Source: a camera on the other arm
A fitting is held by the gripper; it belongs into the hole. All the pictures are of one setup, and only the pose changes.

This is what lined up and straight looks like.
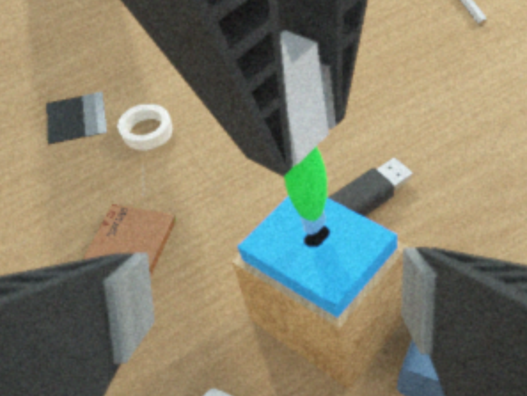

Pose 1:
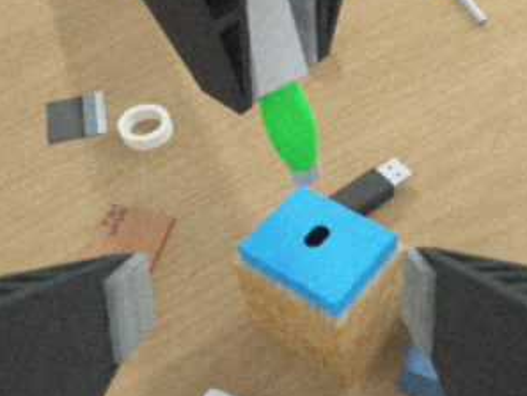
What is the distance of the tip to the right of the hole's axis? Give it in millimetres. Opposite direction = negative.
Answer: 0.5
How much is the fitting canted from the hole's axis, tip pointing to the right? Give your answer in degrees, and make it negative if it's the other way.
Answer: 6
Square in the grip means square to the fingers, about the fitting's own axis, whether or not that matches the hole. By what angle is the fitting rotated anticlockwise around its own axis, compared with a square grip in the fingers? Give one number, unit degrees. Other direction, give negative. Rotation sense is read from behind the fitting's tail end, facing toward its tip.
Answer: -23
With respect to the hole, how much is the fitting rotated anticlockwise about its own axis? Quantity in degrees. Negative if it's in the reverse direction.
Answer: -26

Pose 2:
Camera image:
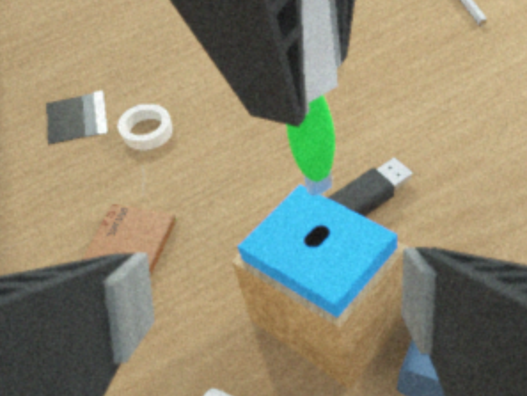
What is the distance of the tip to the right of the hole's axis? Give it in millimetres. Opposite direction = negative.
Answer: 3.6
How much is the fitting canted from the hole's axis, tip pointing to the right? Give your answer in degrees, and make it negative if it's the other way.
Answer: 0
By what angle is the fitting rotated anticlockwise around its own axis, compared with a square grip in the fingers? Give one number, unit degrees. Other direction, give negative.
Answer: -28
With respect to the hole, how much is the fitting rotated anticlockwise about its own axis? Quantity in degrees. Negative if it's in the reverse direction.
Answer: -15

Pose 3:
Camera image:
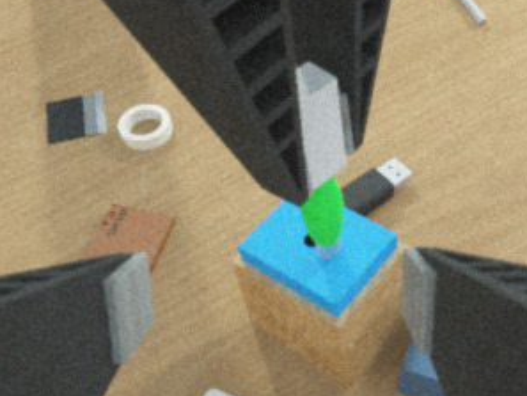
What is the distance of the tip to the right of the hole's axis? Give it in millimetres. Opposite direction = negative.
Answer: 3.1
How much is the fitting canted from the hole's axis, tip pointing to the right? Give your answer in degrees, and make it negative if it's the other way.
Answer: 0
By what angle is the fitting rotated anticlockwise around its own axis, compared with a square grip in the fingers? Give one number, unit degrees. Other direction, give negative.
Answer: -10
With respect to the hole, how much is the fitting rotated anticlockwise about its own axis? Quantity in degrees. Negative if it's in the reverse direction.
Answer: -10

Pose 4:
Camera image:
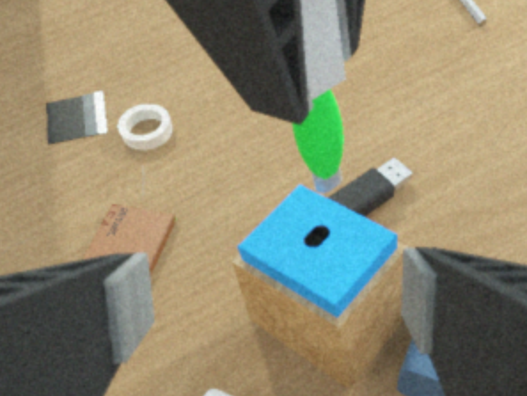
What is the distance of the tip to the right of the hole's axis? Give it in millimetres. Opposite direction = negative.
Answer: 6.2
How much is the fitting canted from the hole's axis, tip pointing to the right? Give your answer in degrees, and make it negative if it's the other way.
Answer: 2
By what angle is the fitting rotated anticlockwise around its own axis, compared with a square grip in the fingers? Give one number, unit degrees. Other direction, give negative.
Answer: -24
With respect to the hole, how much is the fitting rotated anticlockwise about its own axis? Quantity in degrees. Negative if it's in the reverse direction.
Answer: -15

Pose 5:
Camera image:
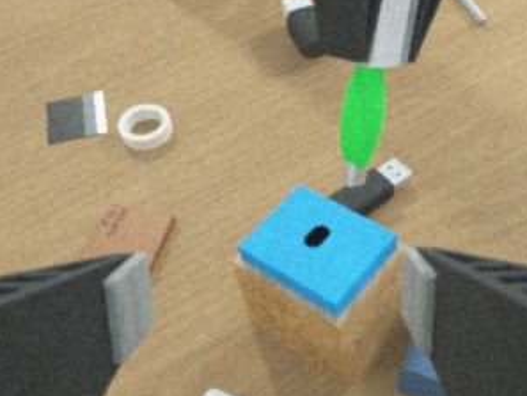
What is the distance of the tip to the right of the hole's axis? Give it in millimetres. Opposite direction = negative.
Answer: 13.5
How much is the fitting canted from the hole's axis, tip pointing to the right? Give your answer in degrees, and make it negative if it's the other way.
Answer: -15
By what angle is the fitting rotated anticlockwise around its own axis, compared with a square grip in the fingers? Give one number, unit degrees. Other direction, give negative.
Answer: 0
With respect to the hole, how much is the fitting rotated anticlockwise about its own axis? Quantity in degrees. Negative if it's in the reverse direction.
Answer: -4
